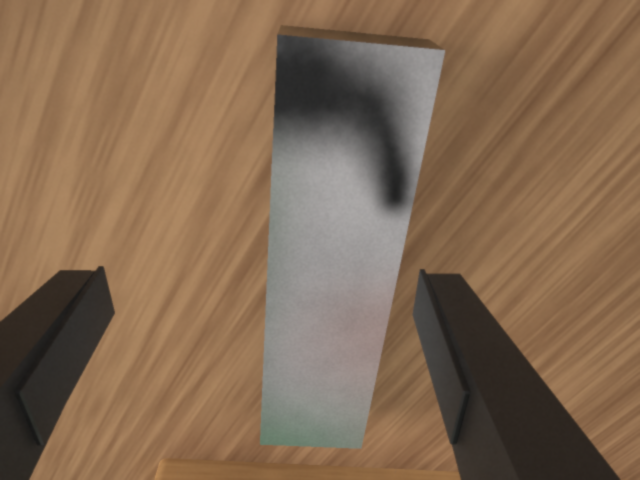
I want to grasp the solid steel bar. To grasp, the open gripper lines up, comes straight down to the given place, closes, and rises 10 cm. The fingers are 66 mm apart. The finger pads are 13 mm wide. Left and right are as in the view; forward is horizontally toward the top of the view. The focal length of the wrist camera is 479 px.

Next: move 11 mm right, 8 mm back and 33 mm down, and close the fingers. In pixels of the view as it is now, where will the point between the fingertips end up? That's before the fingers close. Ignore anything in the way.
(314, 245)

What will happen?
It's held firmly, and lifts cleanly.
